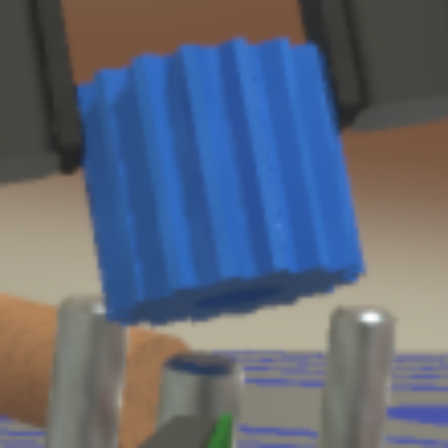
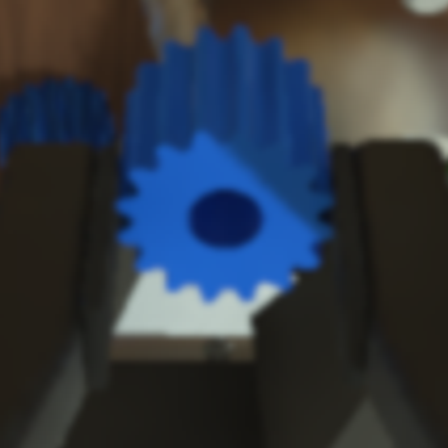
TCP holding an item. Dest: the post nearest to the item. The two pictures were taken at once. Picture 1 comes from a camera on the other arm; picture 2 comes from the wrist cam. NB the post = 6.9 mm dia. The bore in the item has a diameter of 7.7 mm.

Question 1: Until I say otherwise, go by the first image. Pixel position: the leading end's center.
(237, 297)
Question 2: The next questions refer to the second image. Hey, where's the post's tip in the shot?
(194, 80)
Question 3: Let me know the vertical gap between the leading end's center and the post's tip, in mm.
5 mm
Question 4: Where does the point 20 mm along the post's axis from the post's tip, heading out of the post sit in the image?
(237, 228)
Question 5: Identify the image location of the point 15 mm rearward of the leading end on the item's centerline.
(225, 192)
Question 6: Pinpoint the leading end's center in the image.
(225, 109)
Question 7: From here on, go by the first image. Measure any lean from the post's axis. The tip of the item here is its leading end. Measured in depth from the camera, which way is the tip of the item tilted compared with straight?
Toward the camera
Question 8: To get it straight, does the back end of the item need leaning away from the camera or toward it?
Toward the camera
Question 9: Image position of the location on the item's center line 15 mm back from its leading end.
(207, 126)
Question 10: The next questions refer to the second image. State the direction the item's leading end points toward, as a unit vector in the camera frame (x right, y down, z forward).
[-0.01, -0.43, 0.90]
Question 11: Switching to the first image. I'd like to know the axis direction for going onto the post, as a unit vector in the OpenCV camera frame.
[-0.11, 0.99, 0.05]
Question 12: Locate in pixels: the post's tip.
(204, 358)
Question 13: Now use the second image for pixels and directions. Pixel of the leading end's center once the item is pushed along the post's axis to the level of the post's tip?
(214, 72)
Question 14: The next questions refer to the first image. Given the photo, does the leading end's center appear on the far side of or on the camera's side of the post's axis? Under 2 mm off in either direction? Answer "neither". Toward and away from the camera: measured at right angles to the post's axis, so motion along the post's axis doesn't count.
neither
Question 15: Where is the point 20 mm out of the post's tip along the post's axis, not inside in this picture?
(229, 120)
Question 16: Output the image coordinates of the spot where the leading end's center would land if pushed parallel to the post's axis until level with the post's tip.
(231, 359)
